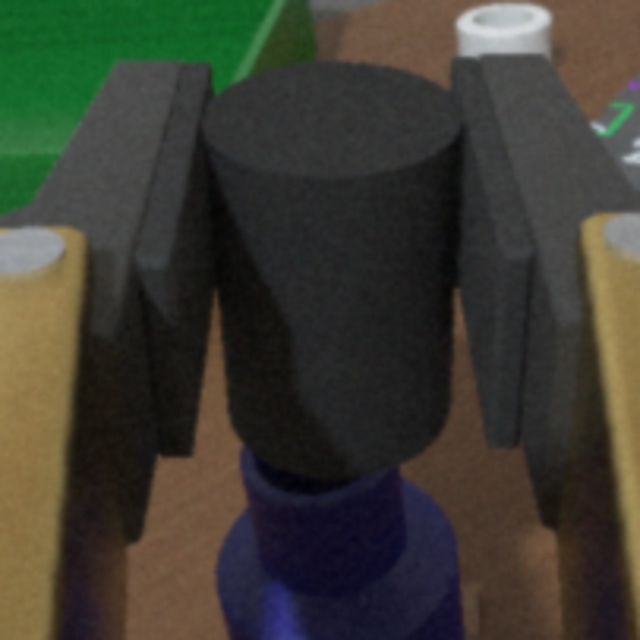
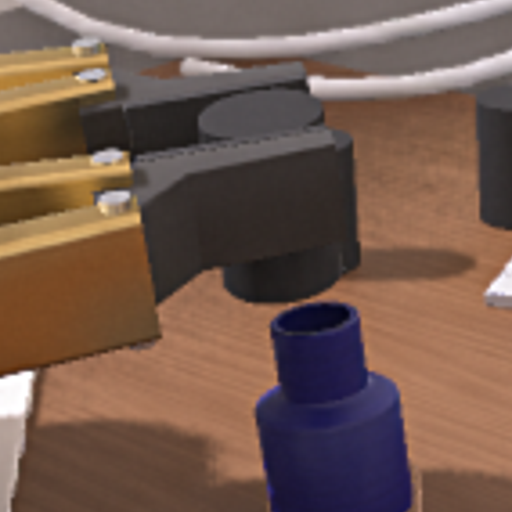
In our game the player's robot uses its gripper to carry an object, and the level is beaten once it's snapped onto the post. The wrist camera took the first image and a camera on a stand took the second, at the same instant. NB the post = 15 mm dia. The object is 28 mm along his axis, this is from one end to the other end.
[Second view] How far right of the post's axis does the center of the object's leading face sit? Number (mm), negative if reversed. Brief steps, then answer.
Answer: Leading end at [283, 277], post at [313, 318]
Gap along the axis ≈ 9.0 mm
Pushed straight on, it lands at [292, 329]
Its miss has a component of 23.3 px left
Scale that way ≈ 6.11 px/mm
Offset = 23.3 / 6.11 = 3.8 mm
=> -3.8
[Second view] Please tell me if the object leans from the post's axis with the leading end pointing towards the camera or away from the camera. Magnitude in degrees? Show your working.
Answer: Leading end at [283, 277]
20 mm back along its center line: [267, 161]
If it were straight, that would be at [264, 157]
The difference has a component of 3.8 px towards the camera
At about 1.97 px/mm, that's 3.8 / 1.97 = 1.9 mm
Its tail end leans asin(1.9 / 20) = 5° that way, so its leading end points away from the camera
=> away, 5°
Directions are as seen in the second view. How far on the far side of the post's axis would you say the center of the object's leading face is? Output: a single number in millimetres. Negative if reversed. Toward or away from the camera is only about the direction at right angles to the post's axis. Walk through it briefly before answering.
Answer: The second view: leading end at [283, 277], post at [313, 318]
The first view: leading end at [339, 400], post at [317, 447]
Let g be the gap along the axis, d the offset away from the second view's camera, and s the offset to the right in the second view
s ≈ -3.8 mm
In the second view it looks 7.1 mm out along the axis: 0.93 g + 0.37 d = 7.1
In the first view it looks 2.6 mm across the axis (right is positive): -0.98 d + 0.19 s = 2.6
Solving: g = 9.0 mm, d = -3.4 mm
=> -3.4
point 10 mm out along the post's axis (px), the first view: [303, 365]
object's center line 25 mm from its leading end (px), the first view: [333, 148]
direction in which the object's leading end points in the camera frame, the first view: [0.01, 0.87, 0.50]
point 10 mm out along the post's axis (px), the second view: [304, 261]
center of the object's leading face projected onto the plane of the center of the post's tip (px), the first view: [350, 474]
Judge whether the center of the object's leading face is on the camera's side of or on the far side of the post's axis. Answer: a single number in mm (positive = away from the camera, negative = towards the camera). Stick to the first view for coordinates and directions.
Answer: -4.3
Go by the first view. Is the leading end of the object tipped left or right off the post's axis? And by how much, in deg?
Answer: left, 6°
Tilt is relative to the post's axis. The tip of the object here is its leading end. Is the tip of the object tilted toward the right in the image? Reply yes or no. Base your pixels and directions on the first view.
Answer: no
